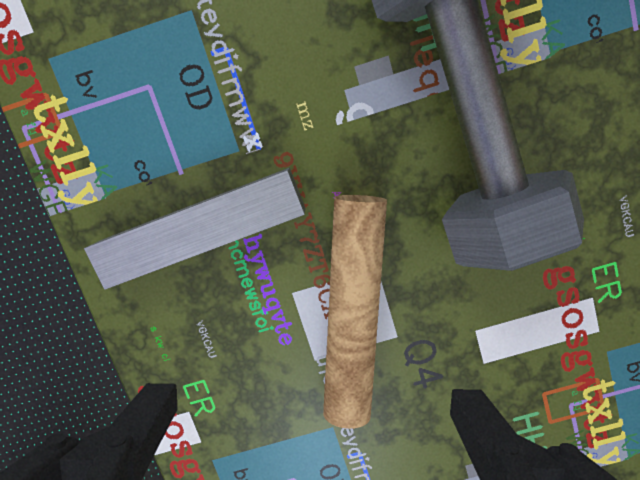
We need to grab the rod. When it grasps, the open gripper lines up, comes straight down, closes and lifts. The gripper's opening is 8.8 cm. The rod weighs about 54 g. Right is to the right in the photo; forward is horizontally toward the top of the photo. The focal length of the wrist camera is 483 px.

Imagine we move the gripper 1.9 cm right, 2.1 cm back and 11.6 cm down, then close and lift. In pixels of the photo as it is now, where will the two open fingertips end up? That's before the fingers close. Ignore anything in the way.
(272, 320) and (428, 323)

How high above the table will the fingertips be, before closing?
2.6 cm

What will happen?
It slips out of the fingers as they lift.

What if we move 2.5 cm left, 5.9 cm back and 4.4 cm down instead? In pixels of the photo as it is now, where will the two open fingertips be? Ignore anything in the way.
(157, 466) and (358, 469)

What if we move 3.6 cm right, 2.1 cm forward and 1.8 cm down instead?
(292, 315) and (543, 320)
